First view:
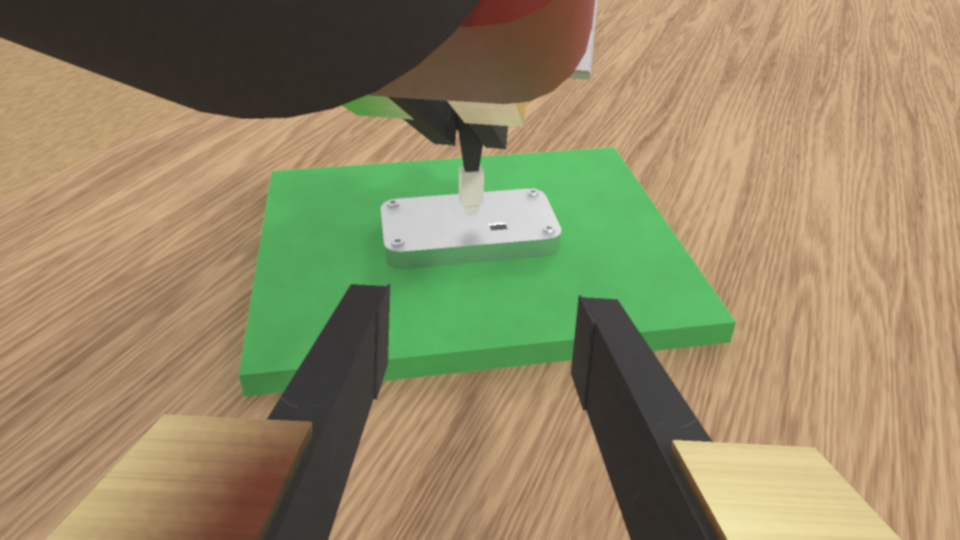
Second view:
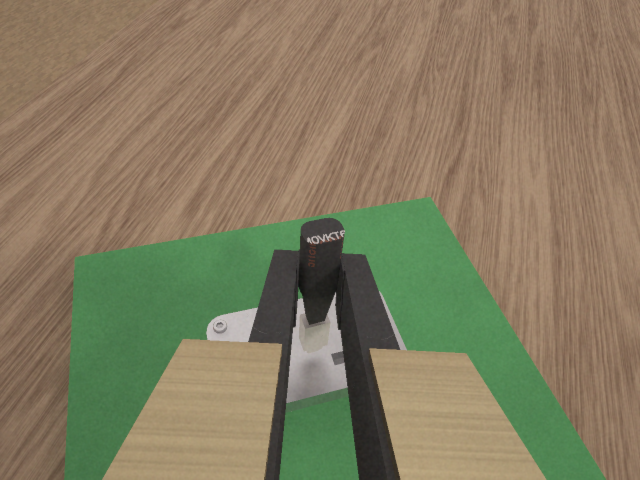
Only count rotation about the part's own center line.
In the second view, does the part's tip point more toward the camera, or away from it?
away

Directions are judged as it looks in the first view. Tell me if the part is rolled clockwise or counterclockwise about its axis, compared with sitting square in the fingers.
counterclockwise
